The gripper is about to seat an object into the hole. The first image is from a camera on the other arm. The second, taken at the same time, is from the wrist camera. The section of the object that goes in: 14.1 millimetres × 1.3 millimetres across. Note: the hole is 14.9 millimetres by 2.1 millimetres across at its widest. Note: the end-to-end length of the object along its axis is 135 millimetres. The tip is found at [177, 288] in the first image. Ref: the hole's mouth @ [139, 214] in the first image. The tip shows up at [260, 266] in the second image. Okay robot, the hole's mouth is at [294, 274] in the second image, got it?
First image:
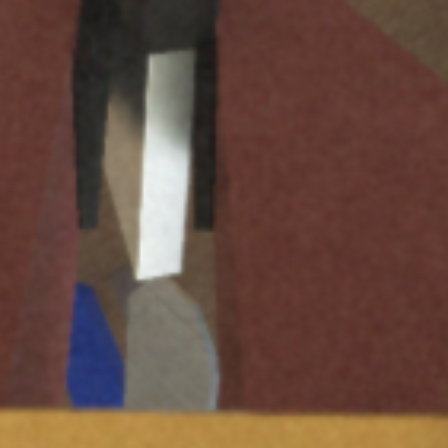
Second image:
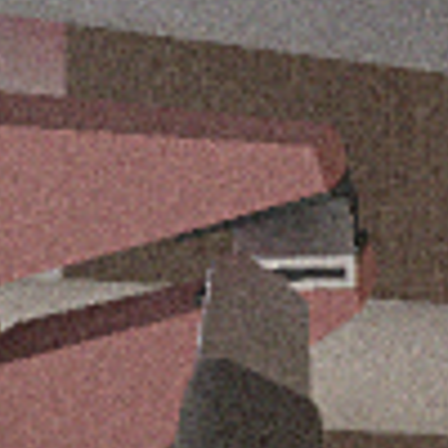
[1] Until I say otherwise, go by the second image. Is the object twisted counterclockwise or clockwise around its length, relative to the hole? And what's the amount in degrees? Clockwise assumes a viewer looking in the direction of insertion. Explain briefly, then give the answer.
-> Across its tip, its midline runs from [239, 256] to [281, 277]
Matched to the hole, that would run from [237, 267] to [283, 265]
So it's rolled about 29° clockwise
So: clockwise, 29 degrees
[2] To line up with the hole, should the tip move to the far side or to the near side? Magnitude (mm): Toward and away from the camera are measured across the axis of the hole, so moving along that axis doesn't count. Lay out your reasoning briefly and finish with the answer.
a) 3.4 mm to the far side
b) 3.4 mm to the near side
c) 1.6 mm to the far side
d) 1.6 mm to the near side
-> The second image: tip at [260, 266], hole at [294, 274]
The first image: tip at [177, 288], hole at [139, 214]
Let g be the gap along the axis, d the offset away from the second image's camera, and s the offset to the right in the second image
s ≈ -4.8 mm
In the second image it looks -1.1 mm out along the axis: 0.28 g + 0.96 d + 0.03 s = -1.1
In the first image it looks 8.0 mm out along the axis: 0.65 g + 0.25 d - 0.72 s = 8.0
Solving: g = 8.3 mm, d = -3.4 mm
So: a
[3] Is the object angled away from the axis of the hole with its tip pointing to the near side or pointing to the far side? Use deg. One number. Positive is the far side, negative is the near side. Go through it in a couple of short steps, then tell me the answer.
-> If it were straight, the object would be seen about 16° from end-on
It's seen about 16° from end-on
Its rear end leans 16 - 16 = 0°
So: 0
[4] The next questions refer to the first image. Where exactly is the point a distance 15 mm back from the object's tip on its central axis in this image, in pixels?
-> [170, 365]
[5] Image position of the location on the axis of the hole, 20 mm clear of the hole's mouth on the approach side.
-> [133, 322]
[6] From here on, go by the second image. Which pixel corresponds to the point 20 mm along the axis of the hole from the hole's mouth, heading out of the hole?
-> [294, 316]
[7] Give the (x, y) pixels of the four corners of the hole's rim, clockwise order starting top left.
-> [241, 268], [346, 265], [346, 279], [242, 282]
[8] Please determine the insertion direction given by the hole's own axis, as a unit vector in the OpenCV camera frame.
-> [0.04, -0.40, 0.91]
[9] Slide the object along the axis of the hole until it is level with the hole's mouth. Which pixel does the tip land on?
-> [261, 250]
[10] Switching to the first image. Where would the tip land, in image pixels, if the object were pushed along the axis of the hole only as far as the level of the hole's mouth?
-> [181, 240]
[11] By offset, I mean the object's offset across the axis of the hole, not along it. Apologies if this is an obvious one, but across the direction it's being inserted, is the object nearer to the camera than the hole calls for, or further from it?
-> nearer
